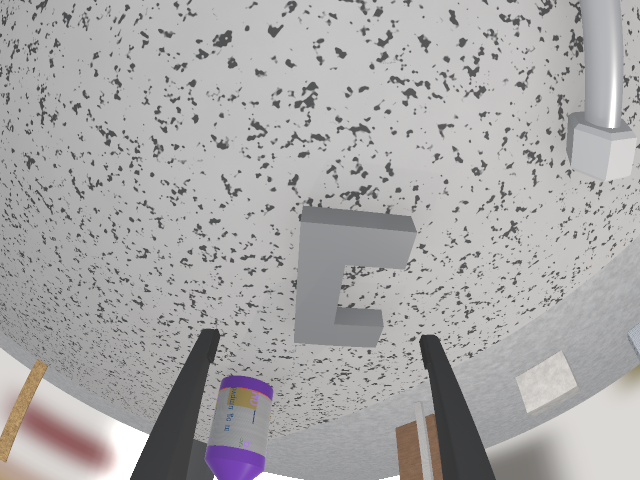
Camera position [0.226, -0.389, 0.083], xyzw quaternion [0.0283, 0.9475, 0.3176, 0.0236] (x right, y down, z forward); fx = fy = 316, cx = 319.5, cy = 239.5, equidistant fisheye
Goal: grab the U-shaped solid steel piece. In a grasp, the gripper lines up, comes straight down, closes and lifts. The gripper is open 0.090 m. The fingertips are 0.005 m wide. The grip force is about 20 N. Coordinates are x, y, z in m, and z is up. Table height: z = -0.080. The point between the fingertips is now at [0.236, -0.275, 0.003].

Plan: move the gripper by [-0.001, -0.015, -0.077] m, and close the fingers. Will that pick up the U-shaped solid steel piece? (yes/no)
no

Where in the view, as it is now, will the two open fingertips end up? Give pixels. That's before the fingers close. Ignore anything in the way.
[247, 210] and [397, 214]

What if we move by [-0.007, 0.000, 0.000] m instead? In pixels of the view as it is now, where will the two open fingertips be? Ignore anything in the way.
[233, 332] and [434, 336]

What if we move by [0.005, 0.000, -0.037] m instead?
[227, 276] and [397, 281]
